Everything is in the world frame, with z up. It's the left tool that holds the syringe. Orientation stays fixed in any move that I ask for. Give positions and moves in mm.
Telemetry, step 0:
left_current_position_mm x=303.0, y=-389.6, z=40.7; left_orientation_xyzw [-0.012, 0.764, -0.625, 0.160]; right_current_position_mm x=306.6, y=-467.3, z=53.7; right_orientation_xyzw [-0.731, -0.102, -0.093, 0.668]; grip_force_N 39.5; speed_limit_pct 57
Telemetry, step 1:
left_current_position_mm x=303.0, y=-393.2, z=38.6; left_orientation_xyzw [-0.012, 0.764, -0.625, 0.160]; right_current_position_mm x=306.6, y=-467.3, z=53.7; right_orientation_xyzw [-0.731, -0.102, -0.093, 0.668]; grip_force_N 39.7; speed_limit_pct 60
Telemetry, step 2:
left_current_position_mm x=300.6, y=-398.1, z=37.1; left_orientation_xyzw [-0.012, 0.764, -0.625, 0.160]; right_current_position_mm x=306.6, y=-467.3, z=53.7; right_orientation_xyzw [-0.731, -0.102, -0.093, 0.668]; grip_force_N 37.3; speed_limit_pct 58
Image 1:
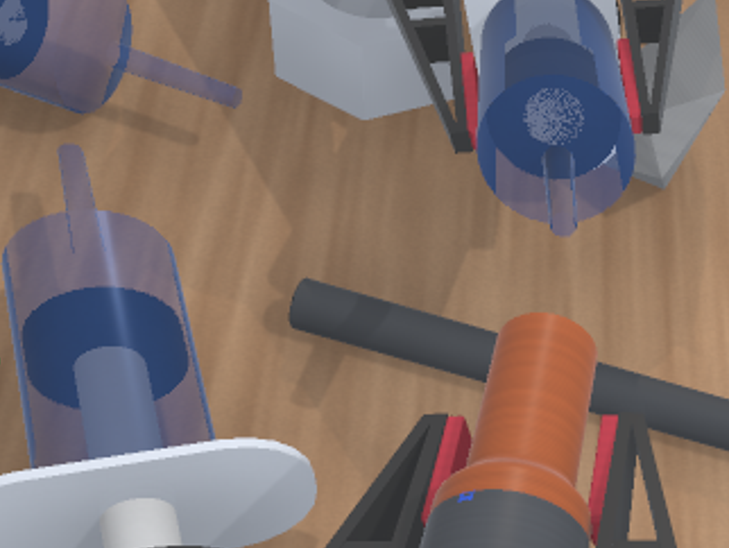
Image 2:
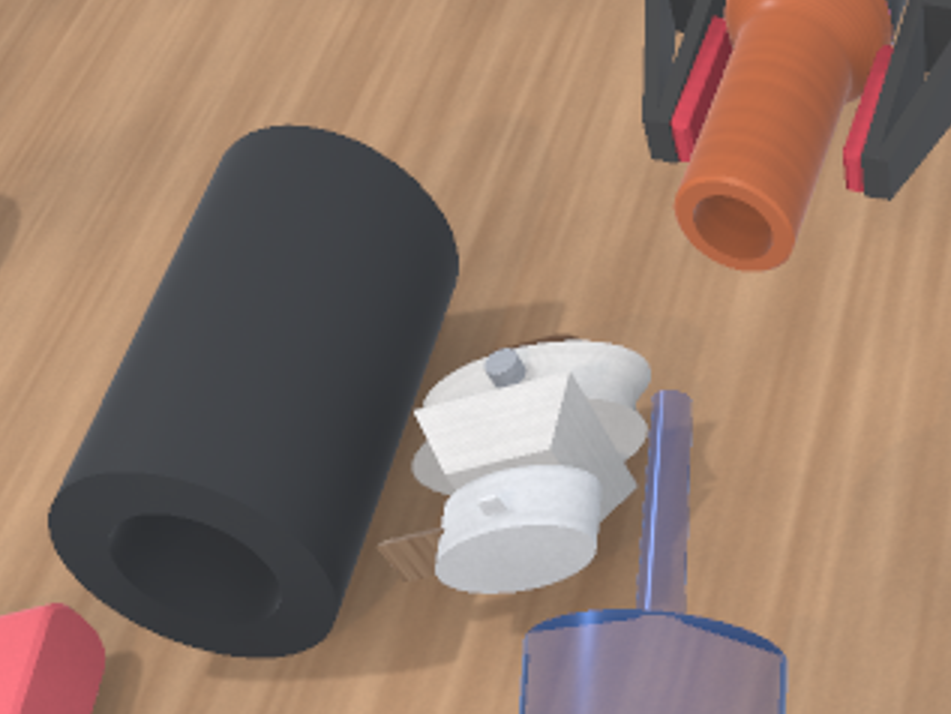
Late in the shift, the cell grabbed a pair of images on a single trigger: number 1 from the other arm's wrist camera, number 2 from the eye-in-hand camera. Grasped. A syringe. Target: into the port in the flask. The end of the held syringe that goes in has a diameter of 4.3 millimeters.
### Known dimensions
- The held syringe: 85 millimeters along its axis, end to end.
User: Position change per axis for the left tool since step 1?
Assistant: x=-2.4, y=-4.9, z=-1.5

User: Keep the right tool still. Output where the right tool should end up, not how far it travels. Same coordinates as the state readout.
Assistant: x=306.6, y=-467.3, z=53.7
